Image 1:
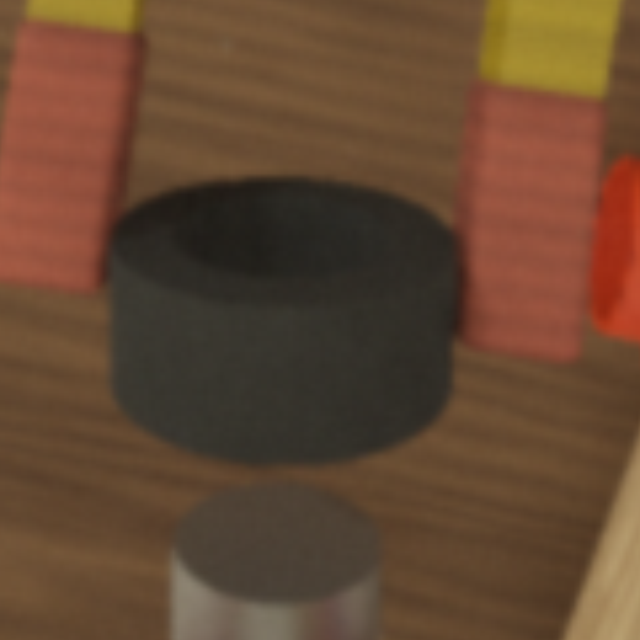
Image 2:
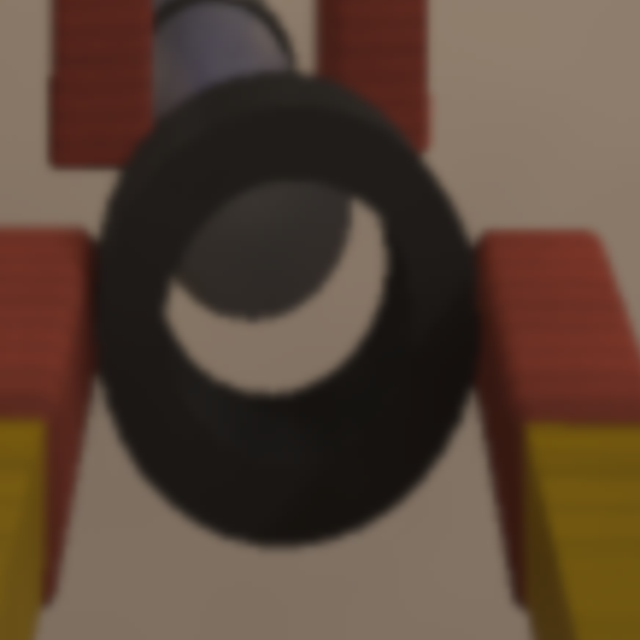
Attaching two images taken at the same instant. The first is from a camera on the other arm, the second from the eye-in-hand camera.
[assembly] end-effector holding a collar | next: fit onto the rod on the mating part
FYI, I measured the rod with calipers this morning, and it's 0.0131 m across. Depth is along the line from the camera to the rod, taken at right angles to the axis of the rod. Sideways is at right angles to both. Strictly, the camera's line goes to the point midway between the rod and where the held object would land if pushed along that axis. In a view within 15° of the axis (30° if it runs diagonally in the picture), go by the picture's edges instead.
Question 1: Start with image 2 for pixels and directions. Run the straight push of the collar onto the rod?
Yes. It's lined up and straight, so guide it straight on.

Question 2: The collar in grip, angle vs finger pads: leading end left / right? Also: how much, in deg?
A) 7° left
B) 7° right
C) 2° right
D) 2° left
A
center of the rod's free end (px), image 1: x=277, y=539
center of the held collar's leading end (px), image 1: x=280, y=378
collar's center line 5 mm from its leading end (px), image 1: x=281, y=301
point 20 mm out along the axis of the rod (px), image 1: x=282, y=231
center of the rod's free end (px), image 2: x=254, y=209
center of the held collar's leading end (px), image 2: x=272, y=262
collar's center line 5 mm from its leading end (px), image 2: x=282, y=291
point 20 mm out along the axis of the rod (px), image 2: x=292, y=320
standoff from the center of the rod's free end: 11 mm
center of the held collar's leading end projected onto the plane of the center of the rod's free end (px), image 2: x=254, y=209
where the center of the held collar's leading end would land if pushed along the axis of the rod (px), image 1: x=278, y=539
